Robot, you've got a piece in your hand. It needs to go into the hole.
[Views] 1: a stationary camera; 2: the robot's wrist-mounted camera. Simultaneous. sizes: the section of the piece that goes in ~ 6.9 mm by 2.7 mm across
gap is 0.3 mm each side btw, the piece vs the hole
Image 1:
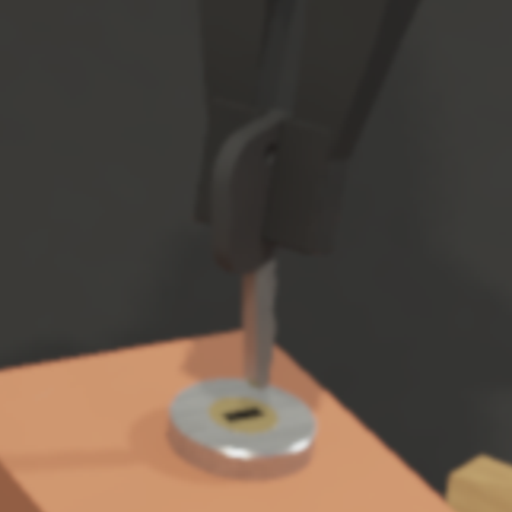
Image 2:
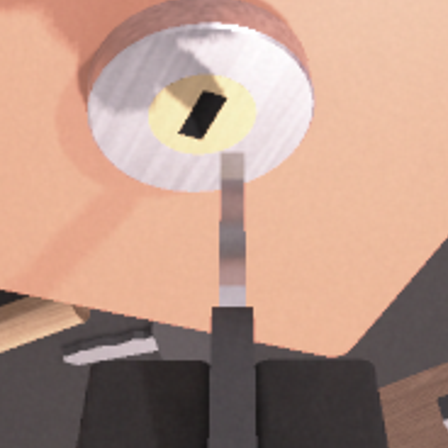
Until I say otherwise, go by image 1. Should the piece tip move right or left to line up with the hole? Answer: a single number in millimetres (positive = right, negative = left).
-2
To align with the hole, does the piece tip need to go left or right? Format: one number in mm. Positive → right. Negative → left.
-2
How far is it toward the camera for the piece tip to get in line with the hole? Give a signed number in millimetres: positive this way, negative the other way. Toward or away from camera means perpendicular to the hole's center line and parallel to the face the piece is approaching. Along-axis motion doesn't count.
-2
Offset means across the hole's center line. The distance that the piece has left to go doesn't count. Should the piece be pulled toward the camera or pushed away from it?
pushed
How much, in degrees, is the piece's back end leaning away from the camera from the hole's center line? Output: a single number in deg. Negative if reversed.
+0.6
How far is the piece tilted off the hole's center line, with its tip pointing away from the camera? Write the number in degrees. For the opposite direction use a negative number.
-0.6
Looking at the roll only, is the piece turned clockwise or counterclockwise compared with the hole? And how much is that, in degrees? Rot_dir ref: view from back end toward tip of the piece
Counterclockwise, 25.7°
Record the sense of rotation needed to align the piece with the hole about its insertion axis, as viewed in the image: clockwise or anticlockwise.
clockwise
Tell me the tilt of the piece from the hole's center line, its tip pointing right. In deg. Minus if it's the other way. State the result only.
+6.0
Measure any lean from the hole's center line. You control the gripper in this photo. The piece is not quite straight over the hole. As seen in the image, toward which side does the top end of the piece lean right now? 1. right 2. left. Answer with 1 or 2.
2
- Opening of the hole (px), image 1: (243, 415)
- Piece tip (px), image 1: (259, 386)
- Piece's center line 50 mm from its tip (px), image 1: (262, 130)
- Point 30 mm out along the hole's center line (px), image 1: (261, 266)
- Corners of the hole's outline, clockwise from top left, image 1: (221, 413), (256, 407), (265, 416), (230, 422)
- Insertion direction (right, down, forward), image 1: [-0.10, 0.96, 0.26]
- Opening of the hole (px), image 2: (202, 115)
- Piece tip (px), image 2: (232, 158)
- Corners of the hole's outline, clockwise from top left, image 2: (203, 89), (228, 97), (201, 140), (177, 133)
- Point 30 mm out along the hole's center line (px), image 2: (225, 326)
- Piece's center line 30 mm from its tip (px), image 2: (232, 399)
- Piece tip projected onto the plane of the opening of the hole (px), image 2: (226, 115)
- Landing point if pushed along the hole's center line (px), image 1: (255, 421)
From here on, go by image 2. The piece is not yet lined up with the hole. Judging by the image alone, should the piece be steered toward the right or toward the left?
Toward the left
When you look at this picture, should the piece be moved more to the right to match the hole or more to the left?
left
